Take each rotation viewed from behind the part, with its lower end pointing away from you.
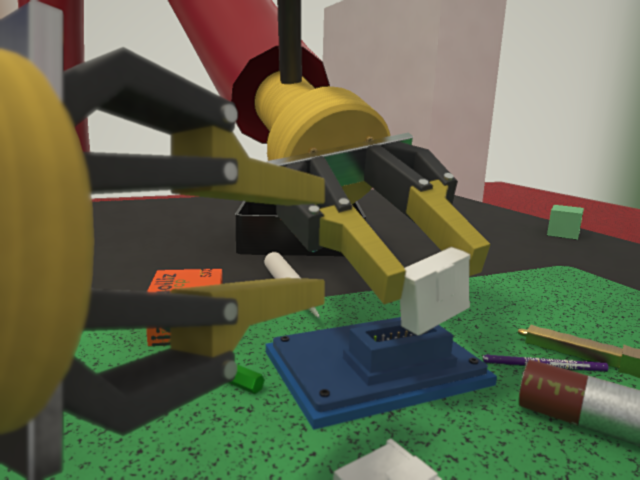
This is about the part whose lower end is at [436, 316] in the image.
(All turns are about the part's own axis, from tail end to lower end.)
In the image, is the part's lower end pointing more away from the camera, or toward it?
Away

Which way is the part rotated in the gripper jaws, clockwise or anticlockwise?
Anticlockwise
